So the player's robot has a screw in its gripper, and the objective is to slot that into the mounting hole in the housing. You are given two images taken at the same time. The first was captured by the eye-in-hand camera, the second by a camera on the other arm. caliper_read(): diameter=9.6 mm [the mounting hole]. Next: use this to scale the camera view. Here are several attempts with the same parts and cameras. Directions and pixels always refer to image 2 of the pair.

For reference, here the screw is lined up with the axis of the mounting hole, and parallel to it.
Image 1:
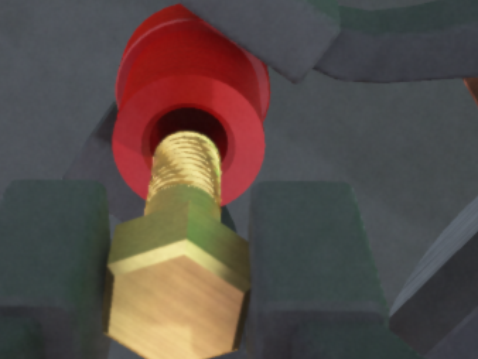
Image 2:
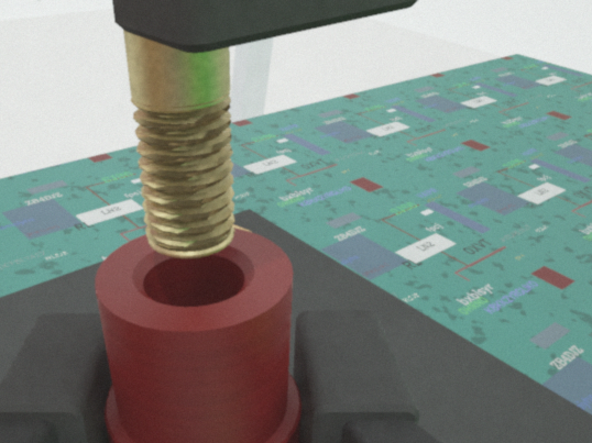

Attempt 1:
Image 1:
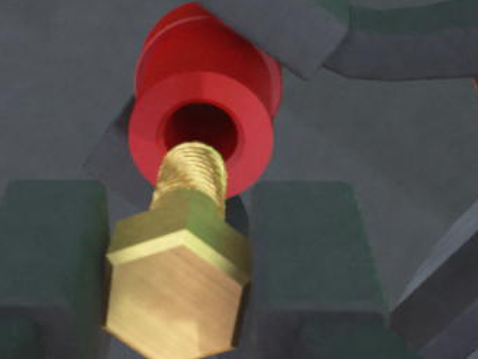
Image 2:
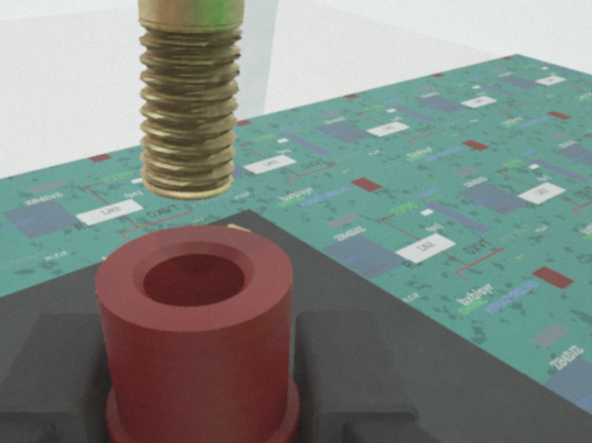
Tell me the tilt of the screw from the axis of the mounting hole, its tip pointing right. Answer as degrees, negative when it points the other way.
-5.1

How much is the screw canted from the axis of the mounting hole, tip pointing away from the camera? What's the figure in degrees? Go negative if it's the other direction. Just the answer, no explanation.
-2.0

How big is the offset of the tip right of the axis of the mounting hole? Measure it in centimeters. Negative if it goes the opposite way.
0.0

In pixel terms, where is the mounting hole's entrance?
(193, 271)

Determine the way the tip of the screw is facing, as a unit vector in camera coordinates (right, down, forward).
[-0.02, 0.83, 0.56]

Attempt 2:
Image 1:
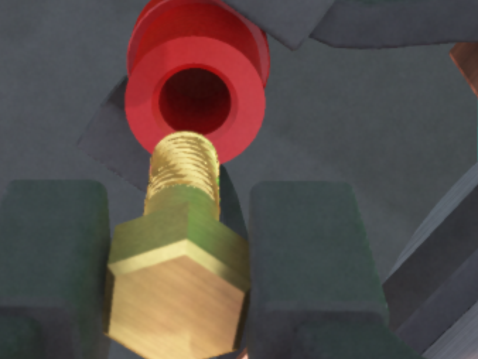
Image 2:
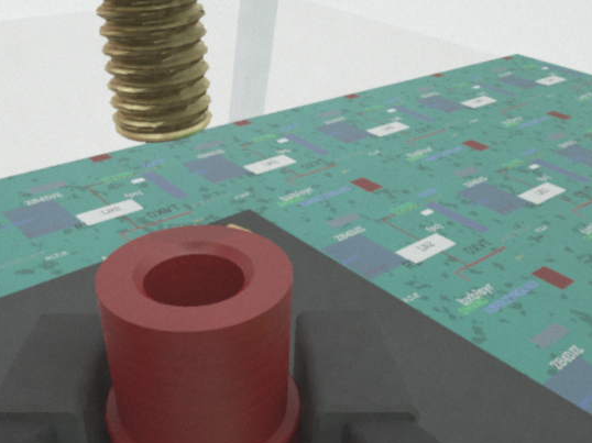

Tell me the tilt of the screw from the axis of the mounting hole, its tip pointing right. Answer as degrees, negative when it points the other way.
1.3

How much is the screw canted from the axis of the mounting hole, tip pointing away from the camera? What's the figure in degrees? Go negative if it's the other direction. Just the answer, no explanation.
1.3

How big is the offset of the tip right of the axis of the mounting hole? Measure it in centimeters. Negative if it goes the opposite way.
-0.2

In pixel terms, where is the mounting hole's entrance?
(193, 271)

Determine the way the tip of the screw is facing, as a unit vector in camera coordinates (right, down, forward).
[0.08, 0.79, 0.61]

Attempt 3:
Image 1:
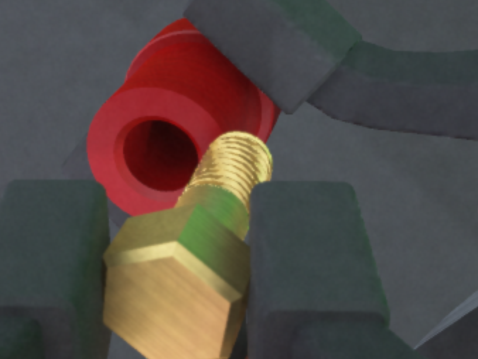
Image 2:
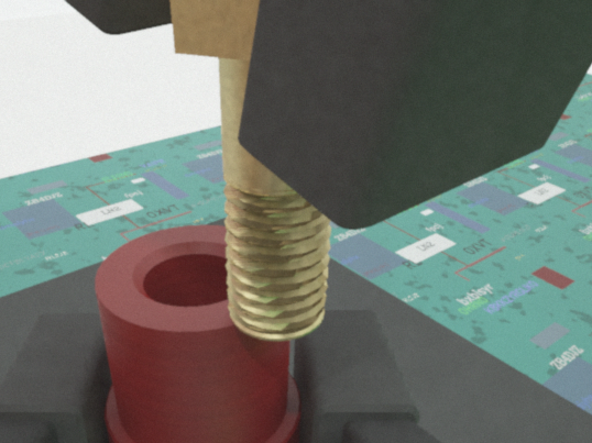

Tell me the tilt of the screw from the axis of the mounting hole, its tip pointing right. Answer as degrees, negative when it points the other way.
0.6

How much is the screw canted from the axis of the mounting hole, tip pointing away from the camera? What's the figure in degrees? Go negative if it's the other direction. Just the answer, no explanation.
0.9

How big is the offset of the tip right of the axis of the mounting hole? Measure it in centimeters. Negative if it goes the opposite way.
0.7

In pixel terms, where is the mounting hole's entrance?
(193, 271)

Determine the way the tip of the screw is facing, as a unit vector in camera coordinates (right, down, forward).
[0.07, 0.79, 0.60]

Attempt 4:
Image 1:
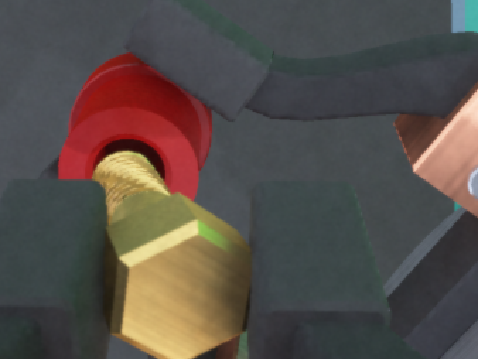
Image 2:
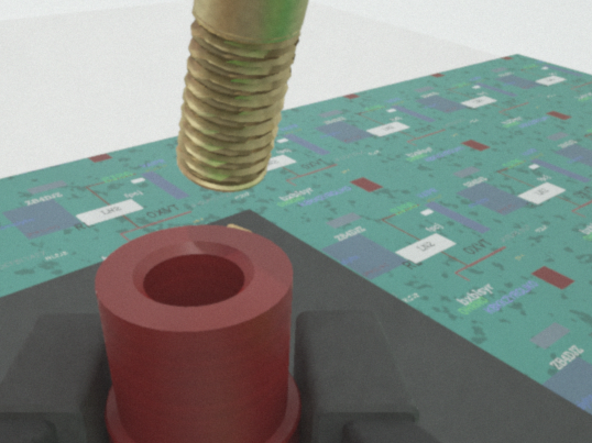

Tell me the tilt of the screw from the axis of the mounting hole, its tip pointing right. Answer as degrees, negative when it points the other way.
-9.6

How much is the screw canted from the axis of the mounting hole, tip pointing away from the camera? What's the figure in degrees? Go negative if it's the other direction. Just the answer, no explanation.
14.5

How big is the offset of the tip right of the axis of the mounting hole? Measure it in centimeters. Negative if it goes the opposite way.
0.3

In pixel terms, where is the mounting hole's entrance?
(193, 271)

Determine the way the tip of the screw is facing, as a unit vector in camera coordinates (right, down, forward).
[-0.11, 0.63, 0.77]
